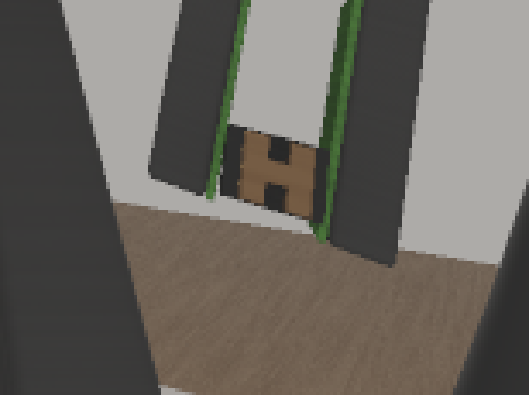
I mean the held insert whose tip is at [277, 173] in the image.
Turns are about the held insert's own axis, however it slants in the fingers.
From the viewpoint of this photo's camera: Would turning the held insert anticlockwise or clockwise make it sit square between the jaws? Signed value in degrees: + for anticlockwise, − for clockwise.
-4.0
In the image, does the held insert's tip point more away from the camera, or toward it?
Toward
